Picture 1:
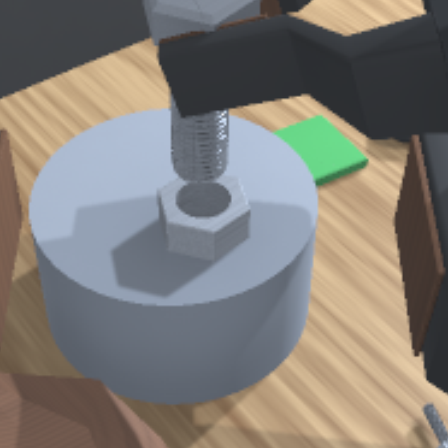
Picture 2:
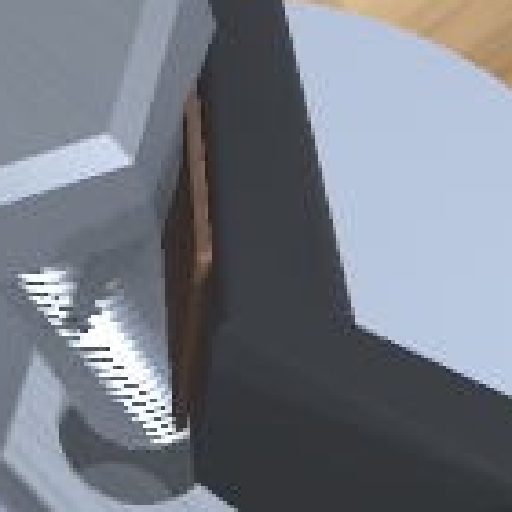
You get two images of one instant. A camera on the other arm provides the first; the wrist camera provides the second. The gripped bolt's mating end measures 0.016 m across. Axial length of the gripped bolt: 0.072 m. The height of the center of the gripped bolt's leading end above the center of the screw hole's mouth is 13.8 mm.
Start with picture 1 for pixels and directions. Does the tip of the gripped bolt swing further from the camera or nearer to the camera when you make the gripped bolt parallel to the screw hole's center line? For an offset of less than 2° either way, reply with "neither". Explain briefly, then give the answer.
Tip at (199, 162)
50 mm back along its center line: (200, 42)
If it were straight, that would be at (197, 12)
The difference has a component of 25.5 px nearer to the camera
At about 2.17 px/mm, that's 25.5 / 2.17 = 11.8 mm
Its rear end leans asin(11.8 / 50) = 14° that way, so its tip points further from the camera
Final answer: Nearer

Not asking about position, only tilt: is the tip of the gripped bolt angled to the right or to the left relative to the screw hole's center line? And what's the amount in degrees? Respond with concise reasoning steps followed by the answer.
Tip at (199, 162)
50 mm back along its center line: (200, 42)
If it were straight, that would be at (197, 12)
The difference has a component of 2.2 px to the right
At about 4.03 px/mm, that's 2.2 / 4.03 = 0.5 mm
Its rear end leans asin(0.5 / 50) = 1° that way, so its tip points to the left
Final answer: 1° left
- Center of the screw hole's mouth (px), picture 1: (203, 198)
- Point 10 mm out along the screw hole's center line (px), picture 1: (202, 173)
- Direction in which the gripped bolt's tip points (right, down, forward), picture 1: [-0.02, 0.56, 0.83]
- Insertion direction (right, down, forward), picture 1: [0.00, 0.74, 0.68]
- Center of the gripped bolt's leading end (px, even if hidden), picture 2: (151, 368)
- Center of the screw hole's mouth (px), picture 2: (140, 423)
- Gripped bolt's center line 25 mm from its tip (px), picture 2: (102, 275)
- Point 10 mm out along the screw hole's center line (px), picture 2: (147, 390)
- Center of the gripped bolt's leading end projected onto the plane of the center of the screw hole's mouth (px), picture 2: (140, 413)
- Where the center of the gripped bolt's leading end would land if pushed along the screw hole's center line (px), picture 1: (200, 198)
